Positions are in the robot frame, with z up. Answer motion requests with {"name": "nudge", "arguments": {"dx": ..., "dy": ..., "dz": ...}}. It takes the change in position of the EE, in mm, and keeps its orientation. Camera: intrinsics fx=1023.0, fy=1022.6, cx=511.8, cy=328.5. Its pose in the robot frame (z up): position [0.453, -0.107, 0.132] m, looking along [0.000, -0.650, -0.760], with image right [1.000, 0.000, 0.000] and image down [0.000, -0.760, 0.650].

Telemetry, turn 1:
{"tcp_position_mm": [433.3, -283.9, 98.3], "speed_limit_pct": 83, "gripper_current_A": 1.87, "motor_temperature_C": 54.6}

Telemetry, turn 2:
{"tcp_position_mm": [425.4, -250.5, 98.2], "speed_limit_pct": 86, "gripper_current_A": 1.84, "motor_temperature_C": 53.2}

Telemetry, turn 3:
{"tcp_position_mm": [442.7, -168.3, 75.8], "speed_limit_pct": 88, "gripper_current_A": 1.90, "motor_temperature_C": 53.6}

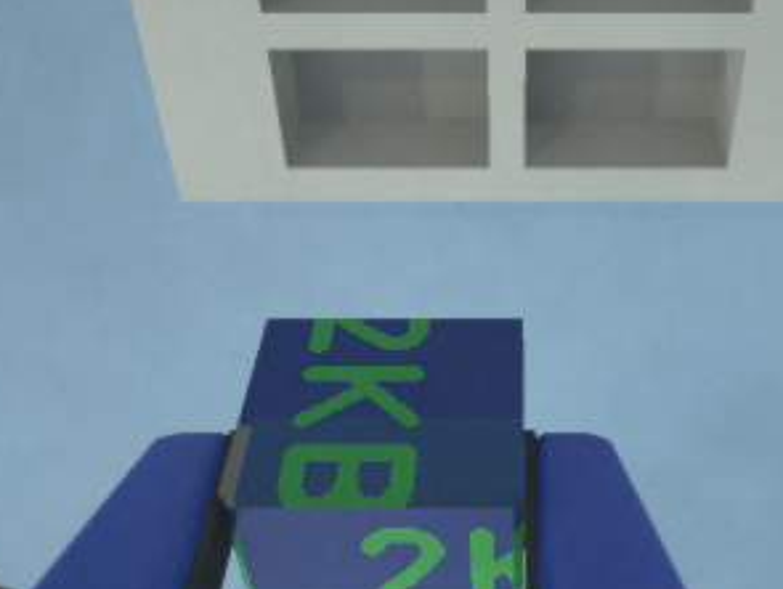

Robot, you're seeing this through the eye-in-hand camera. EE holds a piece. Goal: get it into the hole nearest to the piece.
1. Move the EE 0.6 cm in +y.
{"name": "nudge", "arguments": {"dx": 0.0, "dy": 6.0, "dz": 0.0}}

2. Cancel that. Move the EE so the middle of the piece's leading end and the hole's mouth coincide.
{"name": "nudge", "arguments": {"dx": -6.3, "dy": -0.2, "dz": -48.1}}
